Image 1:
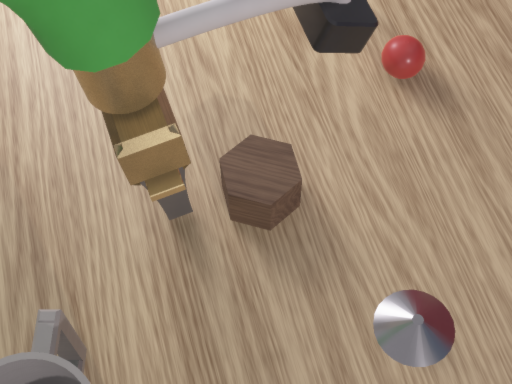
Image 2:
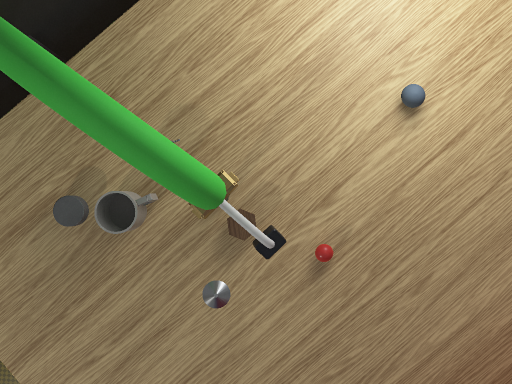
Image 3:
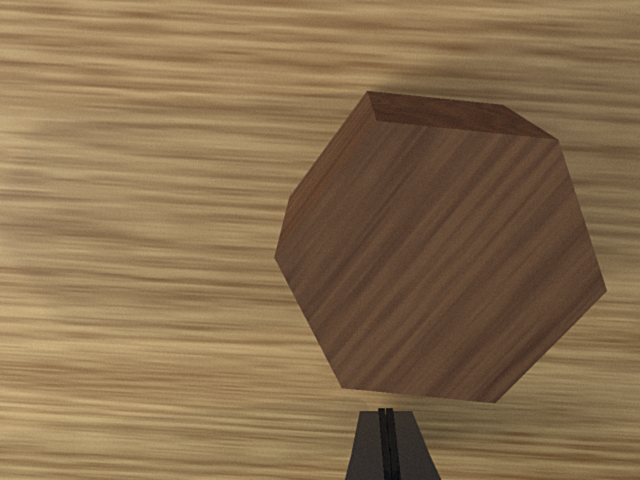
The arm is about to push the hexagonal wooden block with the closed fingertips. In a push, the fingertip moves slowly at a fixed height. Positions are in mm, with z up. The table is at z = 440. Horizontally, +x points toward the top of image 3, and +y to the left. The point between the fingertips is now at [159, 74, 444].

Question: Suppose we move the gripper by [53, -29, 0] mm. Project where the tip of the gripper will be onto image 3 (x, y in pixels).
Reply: [528, 236]

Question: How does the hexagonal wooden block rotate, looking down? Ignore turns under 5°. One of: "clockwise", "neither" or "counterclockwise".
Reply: counterclockwise
